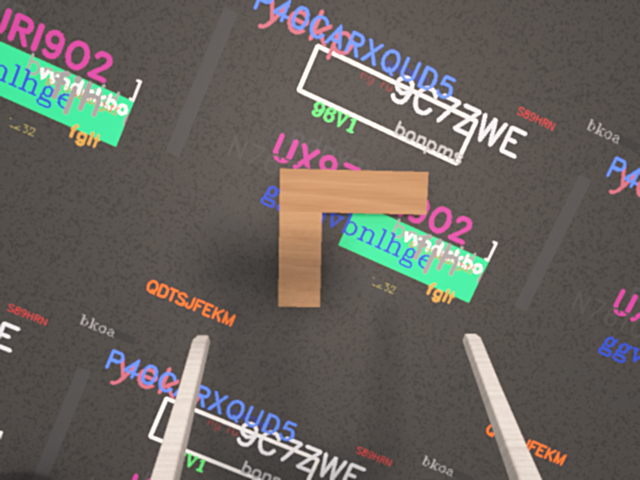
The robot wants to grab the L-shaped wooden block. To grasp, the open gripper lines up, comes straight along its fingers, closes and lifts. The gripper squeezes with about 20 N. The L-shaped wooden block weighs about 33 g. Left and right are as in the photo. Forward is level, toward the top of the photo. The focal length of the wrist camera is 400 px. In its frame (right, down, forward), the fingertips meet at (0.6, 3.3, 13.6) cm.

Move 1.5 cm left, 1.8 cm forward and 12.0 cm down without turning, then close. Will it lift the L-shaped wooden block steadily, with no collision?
Yes

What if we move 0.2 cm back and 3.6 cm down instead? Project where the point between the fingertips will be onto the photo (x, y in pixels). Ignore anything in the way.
(331, 314)

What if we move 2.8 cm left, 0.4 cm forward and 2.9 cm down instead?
(265, 306)

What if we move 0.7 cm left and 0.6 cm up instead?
(317, 344)

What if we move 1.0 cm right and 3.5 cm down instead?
(355, 310)
